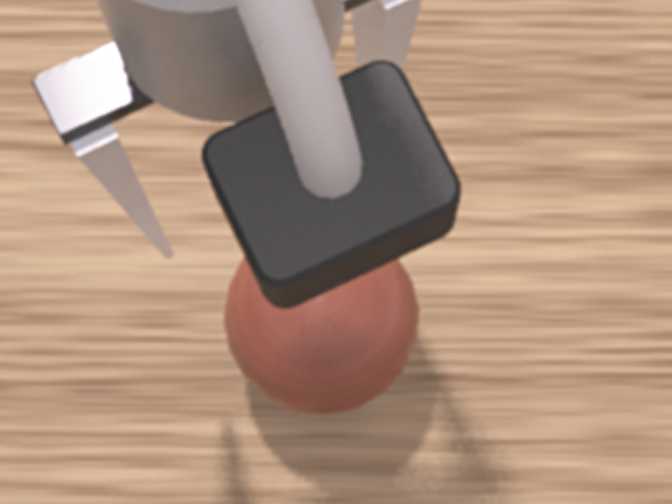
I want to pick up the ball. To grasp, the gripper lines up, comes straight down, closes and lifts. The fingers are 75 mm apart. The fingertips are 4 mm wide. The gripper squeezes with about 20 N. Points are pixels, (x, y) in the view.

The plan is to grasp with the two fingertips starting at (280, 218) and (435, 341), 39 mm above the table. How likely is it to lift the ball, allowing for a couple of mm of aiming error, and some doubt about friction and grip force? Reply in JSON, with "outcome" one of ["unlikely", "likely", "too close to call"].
{"outcome": "too close to call"}
